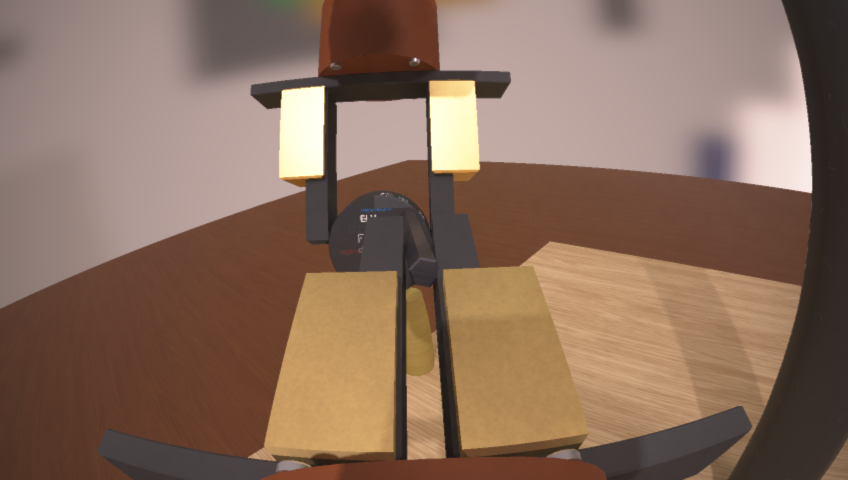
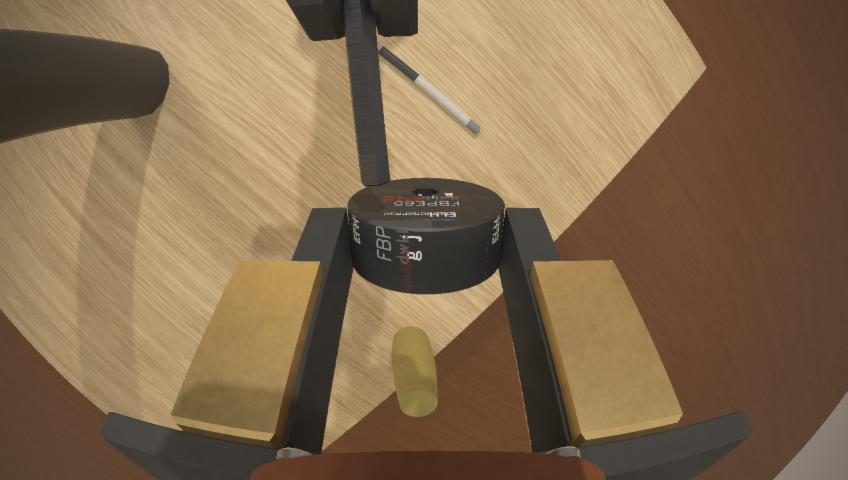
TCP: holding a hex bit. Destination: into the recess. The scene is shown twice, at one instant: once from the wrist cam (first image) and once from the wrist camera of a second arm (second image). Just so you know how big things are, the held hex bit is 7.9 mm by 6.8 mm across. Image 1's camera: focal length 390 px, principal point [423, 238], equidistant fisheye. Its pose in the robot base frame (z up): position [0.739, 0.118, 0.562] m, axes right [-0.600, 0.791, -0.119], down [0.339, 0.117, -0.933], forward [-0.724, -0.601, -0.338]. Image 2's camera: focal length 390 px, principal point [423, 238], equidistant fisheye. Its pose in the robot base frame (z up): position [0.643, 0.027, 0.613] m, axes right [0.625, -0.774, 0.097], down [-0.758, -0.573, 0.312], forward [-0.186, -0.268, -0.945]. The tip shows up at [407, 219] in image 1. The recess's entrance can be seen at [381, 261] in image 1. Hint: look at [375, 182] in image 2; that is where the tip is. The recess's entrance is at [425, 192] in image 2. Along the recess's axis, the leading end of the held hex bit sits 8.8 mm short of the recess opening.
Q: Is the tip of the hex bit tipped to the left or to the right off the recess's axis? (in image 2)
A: right
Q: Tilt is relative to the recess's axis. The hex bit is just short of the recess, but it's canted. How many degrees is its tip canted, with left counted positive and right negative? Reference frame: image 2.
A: -4.1°
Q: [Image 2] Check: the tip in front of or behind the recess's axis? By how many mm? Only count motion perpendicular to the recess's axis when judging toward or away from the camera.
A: in front, 19 mm
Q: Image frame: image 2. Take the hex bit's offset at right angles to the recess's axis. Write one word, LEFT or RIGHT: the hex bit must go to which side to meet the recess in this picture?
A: RIGHT
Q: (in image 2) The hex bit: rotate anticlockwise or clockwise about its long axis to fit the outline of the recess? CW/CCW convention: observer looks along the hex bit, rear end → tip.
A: anticlockwise
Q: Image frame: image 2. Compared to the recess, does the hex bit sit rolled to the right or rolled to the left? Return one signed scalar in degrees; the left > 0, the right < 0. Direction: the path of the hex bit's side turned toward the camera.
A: 14.0
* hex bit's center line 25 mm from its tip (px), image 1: [412, 232]
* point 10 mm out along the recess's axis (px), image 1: [379, 268]
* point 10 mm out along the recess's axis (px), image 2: [425, 159]
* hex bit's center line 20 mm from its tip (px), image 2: [367, 102]
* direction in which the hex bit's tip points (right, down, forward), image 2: [0.07, 0.91, 0.41]
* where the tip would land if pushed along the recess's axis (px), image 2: [377, 215]
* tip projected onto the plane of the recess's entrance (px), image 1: [407, 215]
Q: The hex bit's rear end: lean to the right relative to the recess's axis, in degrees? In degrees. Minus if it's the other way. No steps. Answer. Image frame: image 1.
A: 4.1
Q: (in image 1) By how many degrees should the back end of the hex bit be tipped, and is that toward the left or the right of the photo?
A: 4.1°, toward the left.
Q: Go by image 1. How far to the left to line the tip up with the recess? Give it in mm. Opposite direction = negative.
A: 12
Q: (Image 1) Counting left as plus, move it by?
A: 12 mm
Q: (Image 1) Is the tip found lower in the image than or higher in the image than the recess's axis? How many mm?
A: higher, 20 mm
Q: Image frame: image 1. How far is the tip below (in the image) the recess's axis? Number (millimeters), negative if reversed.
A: -20
